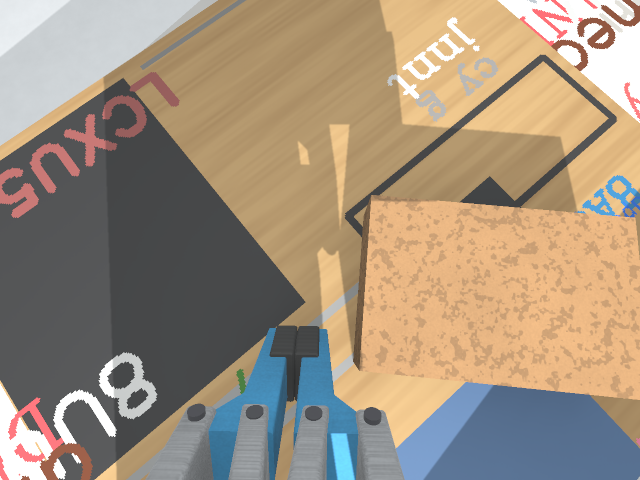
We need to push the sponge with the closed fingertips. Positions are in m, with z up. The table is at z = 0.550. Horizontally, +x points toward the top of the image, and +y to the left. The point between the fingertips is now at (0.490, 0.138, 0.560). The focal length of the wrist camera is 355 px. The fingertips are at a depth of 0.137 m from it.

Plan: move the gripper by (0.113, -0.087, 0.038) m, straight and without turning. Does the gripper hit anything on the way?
Yes.
